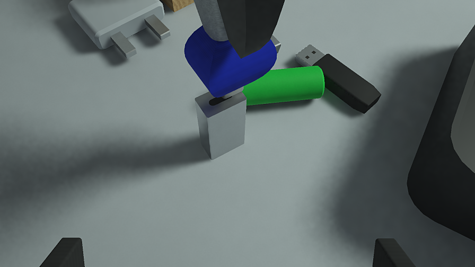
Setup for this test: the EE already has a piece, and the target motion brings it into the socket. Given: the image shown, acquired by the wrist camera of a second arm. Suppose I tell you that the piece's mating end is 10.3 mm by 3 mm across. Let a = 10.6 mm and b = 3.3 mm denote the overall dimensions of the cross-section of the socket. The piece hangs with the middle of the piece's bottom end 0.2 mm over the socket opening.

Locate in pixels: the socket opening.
[220, 98]

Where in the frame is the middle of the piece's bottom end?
[232, 92]

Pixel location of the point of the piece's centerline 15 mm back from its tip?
[231, 67]

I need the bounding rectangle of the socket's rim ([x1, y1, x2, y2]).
[208, 91, 232, 105]

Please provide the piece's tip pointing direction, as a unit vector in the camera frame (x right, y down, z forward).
[0.02, 0.56, 0.83]

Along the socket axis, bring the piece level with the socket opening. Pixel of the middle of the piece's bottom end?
[232, 93]

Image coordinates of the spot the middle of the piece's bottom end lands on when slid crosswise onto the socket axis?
[220, 98]

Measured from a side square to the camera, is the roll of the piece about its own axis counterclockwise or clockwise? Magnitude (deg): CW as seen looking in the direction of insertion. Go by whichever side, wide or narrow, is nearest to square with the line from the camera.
28° counterclockwise

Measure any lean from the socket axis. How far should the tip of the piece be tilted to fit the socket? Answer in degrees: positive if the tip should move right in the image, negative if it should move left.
-2°

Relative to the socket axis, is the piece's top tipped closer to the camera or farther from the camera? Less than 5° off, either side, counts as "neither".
neither

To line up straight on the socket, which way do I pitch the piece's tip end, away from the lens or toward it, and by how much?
Away from the lens, 3°

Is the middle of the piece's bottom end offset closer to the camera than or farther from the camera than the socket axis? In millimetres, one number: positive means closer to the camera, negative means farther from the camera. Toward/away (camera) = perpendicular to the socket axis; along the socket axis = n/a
-3

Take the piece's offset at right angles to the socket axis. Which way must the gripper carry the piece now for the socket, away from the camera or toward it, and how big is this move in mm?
Toward the camera, 3 mm.
